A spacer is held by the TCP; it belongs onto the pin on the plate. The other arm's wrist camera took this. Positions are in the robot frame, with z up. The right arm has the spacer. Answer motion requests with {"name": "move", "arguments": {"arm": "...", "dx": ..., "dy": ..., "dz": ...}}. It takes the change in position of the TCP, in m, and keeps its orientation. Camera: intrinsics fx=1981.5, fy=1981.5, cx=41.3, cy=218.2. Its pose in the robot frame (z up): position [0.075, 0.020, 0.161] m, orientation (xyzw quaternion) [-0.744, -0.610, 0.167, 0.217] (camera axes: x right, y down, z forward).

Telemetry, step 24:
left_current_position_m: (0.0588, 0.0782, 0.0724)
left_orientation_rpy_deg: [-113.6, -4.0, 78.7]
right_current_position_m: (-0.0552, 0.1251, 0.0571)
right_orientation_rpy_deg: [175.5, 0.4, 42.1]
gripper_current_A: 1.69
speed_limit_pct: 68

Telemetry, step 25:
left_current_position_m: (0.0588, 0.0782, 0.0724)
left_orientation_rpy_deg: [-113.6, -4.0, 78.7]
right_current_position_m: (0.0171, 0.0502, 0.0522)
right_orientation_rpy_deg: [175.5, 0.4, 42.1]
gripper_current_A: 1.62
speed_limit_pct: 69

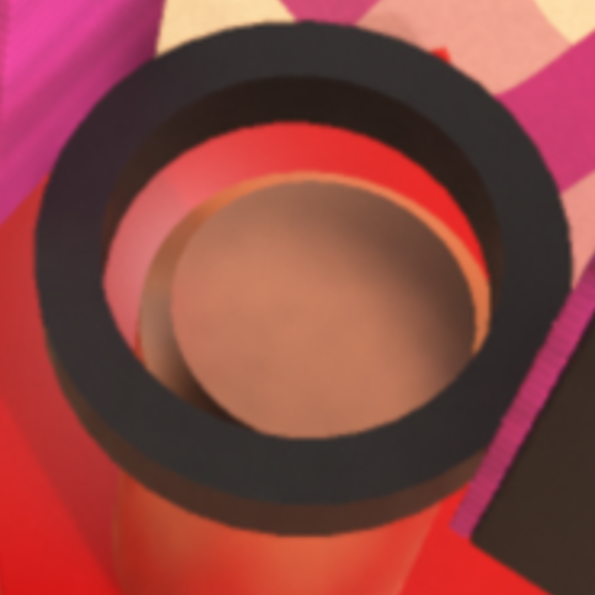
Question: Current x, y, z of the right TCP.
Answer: (0.0171, 0.0502, 0.0522)
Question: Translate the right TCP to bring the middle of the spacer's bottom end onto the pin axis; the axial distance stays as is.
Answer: {"name": "move", "arguments": {"arm": "right", "dx": 0.0005, "dy": 0.0021, "dz": 0.0000}}
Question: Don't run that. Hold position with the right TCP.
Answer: {"name": "move", "arguments": {"arm": "right", "dx": 0.0000, "dy": 0.0000, "dz": 0.0000}}
